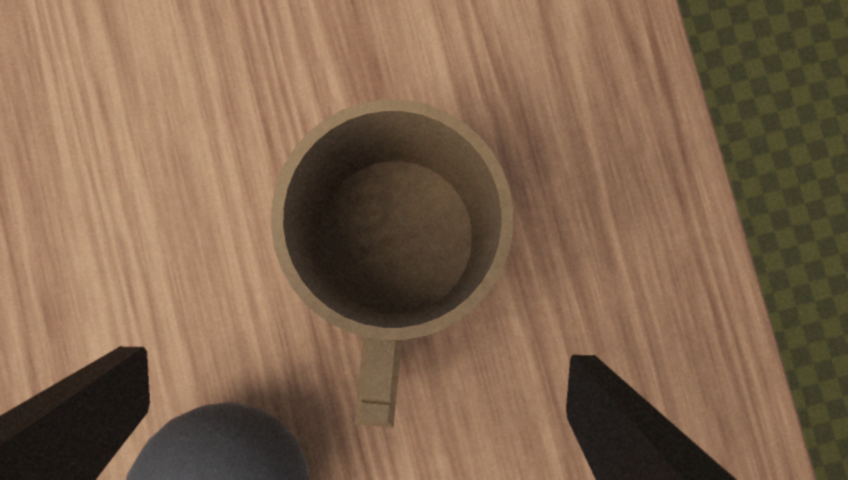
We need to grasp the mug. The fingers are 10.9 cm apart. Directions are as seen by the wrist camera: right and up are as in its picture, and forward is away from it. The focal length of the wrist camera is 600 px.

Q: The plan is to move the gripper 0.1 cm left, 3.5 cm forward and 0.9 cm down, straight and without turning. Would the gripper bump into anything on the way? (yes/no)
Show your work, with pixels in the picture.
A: Path of the gripper's tip: (360, 380) to (370, 382)
Height above the table: 9.2 cm to 5.7 cm
Nothing is in the way.
Answer: no

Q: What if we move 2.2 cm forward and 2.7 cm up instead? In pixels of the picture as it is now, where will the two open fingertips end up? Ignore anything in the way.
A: (182, 269) and (550, 278)

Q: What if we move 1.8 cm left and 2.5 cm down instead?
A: (78, 474) and (499, 479)
